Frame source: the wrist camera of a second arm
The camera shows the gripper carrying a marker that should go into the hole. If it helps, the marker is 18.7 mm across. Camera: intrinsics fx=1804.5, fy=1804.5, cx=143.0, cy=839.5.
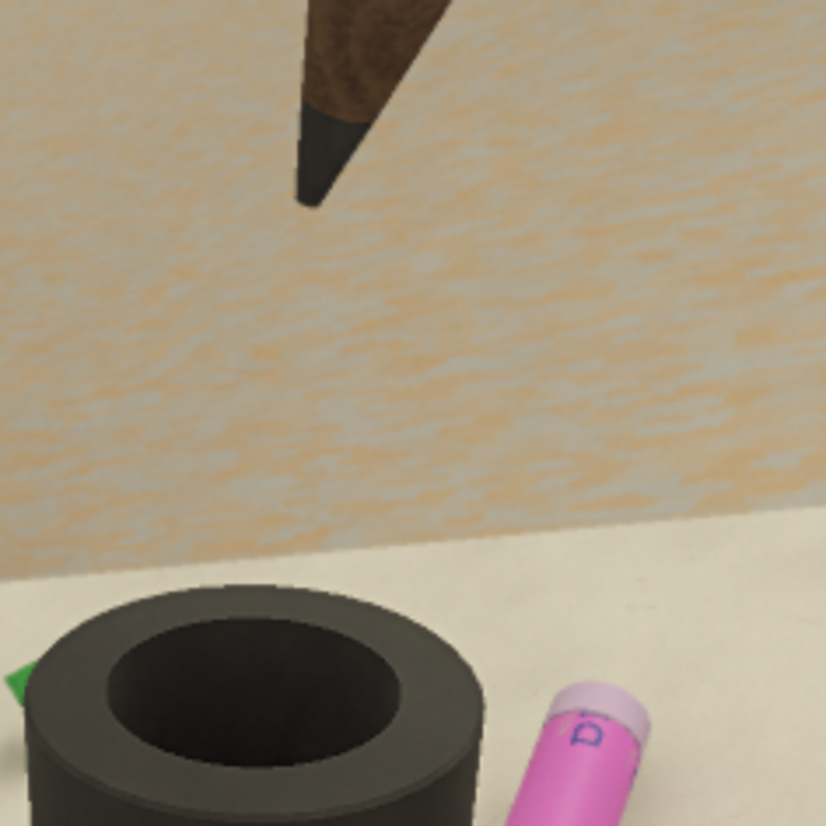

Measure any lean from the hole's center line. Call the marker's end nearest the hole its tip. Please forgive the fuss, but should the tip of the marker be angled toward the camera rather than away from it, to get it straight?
Yes
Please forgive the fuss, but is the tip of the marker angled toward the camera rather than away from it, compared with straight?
No
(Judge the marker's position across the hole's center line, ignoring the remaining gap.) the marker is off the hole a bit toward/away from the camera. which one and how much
away, 17.6 mm
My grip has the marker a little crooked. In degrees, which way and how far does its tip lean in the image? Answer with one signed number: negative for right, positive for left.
16°
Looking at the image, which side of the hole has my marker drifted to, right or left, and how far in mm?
Right, 2.8 mm
